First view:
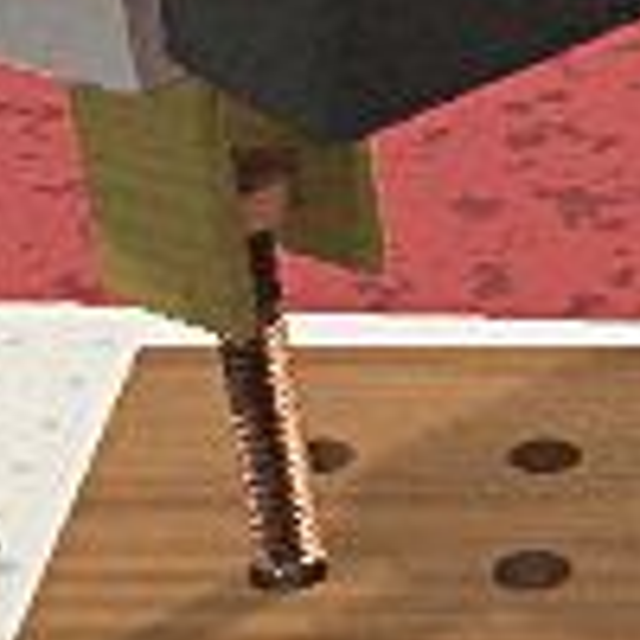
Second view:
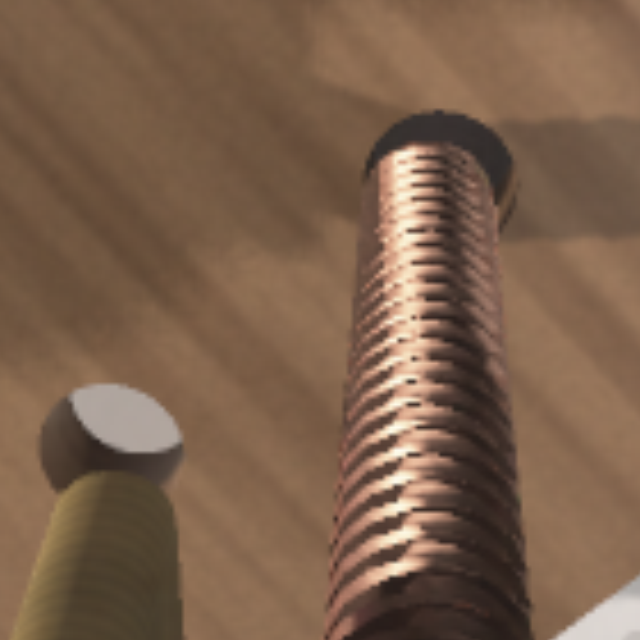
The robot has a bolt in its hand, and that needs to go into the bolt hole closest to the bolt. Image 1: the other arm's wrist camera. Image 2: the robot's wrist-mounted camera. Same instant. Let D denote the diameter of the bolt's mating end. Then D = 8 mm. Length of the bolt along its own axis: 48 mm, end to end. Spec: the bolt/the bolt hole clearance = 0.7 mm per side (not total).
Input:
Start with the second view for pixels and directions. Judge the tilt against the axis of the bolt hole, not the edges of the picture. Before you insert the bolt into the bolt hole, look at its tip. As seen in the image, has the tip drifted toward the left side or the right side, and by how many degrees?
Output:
The left side, 3 degrees
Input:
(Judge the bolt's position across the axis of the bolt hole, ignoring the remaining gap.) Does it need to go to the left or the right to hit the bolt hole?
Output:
right
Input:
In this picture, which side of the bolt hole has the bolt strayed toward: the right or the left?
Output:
It has strayed toward the left.
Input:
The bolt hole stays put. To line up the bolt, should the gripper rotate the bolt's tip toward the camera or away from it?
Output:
Rotate the tip 5° away from the camera.
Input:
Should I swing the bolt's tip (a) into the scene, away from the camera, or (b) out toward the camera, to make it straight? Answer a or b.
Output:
a
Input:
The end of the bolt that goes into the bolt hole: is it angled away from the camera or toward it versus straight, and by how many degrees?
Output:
Toward the camera, 5°
